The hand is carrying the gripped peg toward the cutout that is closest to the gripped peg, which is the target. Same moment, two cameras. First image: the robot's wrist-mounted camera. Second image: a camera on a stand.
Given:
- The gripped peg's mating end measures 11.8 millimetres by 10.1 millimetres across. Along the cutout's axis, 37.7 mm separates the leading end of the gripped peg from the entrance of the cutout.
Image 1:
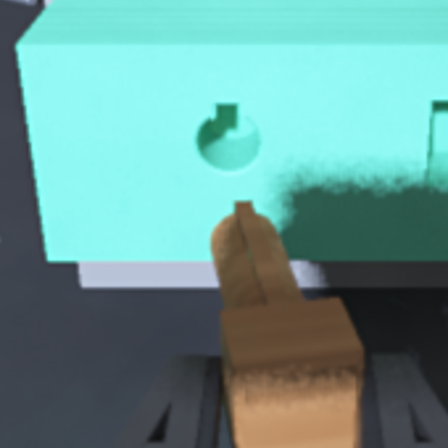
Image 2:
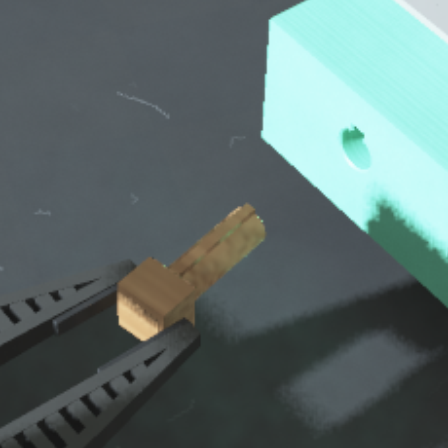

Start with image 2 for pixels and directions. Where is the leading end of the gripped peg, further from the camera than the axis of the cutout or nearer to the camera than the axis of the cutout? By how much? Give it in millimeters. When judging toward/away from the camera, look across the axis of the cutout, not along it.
Nearer, 3.5 mm
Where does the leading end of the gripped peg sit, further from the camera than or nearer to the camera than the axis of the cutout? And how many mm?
Nearer, 3.5 mm
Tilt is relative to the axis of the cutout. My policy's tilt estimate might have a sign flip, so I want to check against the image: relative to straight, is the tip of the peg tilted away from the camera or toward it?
The tip is tilted away from the camera.
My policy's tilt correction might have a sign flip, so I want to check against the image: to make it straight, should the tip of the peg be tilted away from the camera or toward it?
The tip should be tilted toward the camera.
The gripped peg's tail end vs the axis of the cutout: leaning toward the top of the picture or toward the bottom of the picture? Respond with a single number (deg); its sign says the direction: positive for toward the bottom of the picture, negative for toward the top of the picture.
+9.2
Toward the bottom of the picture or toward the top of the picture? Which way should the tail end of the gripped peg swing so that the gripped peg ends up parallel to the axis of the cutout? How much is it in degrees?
Up, 9.2°
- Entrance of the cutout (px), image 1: [228, 144]
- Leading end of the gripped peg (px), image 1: [243, 240]
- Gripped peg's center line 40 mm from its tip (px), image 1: [300, 414]
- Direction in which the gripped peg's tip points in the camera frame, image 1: [-0.20, -0.47, 0.86]
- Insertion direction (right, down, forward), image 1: [0.00, -0.49, 0.87]
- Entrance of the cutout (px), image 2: [354, 150]
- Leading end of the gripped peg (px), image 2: [250, 223]
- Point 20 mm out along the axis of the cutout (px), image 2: [294, 184]
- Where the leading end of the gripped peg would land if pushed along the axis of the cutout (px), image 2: [366, 156]
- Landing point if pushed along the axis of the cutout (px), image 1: [252, 137]
